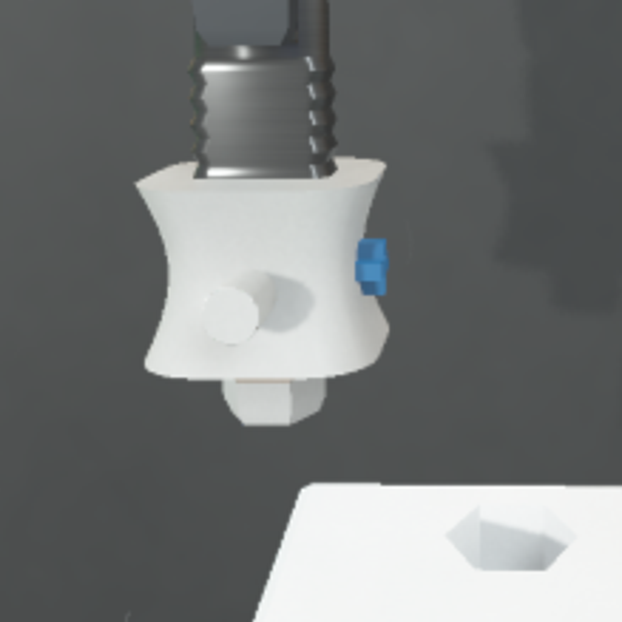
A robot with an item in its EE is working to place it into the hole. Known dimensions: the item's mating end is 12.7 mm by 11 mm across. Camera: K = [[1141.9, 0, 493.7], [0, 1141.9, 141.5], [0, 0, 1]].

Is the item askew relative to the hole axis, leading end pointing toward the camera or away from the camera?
toward
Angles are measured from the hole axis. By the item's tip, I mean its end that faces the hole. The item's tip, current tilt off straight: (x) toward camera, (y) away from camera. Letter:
x
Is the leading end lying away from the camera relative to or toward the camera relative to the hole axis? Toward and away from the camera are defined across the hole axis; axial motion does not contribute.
away
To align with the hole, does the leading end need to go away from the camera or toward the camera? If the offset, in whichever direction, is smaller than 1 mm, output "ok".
toward
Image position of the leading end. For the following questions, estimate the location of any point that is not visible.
(275, 411)
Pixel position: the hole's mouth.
(511, 535)
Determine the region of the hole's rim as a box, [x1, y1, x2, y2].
[447, 503, 574, 570]
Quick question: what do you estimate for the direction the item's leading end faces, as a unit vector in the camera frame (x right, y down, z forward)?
[0.01, 0.99, 0.12]
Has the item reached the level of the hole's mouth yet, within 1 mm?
no
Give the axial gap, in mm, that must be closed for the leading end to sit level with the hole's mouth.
5.6 mm
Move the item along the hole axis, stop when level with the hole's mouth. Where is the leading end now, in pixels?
(277, 452)
